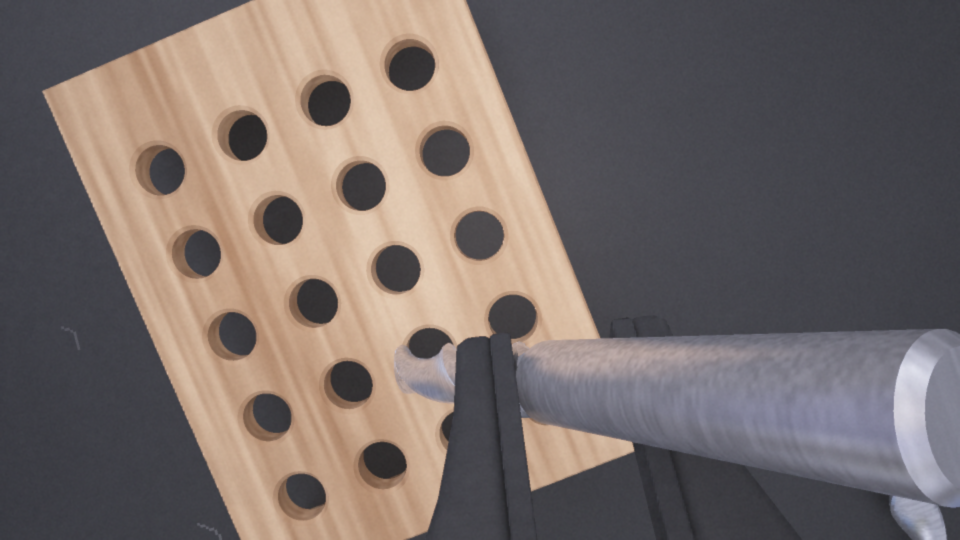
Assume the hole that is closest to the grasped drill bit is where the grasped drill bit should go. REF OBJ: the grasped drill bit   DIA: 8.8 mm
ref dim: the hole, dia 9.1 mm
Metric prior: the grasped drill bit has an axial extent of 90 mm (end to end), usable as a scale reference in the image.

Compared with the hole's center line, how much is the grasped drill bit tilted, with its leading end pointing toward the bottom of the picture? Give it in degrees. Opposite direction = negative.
10

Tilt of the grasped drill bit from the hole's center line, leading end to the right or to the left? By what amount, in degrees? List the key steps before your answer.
Leading end at (404, 369)
50 mm back along its center line: (548, 381)
If it were straight, that would be at (336, 482)
The difference has a component of 209.0 px to the right
At about 9.7 px/mm, that's 209.0 / 9.7 = 21.5 mm
Its rear end leans asin(21.5 / 50) = 25° that way, so its leading end points to the left
Answer: 25 degrees left

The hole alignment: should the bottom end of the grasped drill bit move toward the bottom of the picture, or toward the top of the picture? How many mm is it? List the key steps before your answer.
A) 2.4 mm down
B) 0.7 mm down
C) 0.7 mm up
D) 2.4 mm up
Leading end at (404, 369), hole at (429, 353)
Gap along the axis ≈ 2.4 mm
Pushed straight in, it lands at (406, 366)
Its miss has a component of 13.2 px toward the bottom of the picture
Scale that way ≈ 5.45 px/mm
Offset = 13.2 / 5.45 = 2.4 mm
Answer: D
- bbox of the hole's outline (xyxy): [404, 328, 454, 377]
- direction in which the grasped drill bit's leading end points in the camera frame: [-0.41, 0.11, 0.90]
